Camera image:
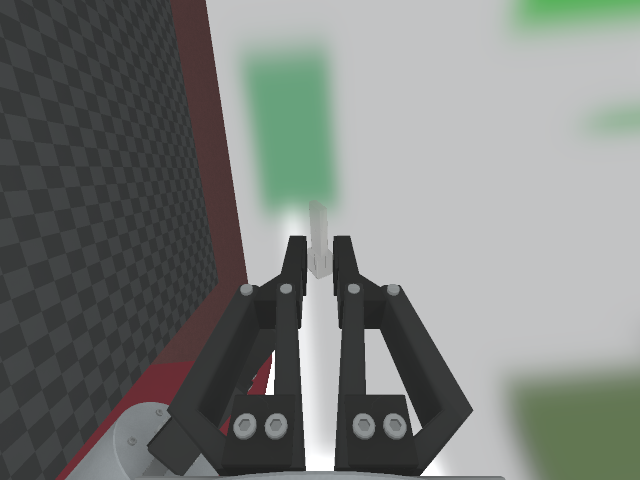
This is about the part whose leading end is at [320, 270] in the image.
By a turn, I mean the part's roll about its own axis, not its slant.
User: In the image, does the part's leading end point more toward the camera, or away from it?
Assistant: away
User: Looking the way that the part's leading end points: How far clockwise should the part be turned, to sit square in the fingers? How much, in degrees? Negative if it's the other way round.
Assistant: 30
